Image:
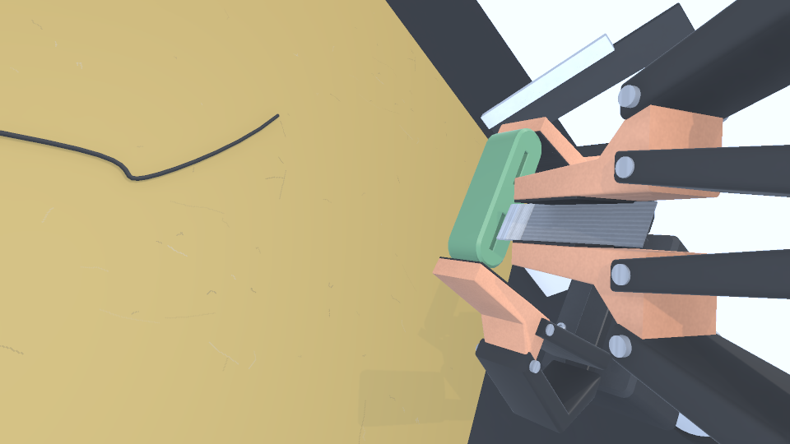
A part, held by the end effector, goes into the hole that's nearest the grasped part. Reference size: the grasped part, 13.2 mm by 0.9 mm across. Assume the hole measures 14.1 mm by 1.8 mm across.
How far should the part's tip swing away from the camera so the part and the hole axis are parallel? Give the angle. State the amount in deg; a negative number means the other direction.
0.0
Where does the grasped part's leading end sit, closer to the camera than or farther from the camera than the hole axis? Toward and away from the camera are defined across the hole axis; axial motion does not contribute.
closer
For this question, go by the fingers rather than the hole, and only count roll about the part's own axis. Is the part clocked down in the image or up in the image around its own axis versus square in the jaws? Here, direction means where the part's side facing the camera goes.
up
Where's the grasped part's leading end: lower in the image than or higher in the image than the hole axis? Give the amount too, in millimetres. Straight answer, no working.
3.4 mm higher
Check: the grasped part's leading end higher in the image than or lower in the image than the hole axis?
higher
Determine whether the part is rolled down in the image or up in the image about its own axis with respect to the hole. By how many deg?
4.3° up
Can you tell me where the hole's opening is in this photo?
[497, 231]
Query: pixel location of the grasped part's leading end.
[504, 221]
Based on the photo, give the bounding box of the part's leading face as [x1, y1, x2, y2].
[496, 204, 512, 239]
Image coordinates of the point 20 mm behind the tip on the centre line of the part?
[555, 222]
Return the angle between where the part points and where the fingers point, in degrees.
12.2
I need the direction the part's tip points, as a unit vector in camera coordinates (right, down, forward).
[-0.56, -0.01, 0.83]
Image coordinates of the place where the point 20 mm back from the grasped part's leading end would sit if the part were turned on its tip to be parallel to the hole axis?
[555, 222]
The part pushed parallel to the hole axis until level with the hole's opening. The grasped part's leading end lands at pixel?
[482, 221]
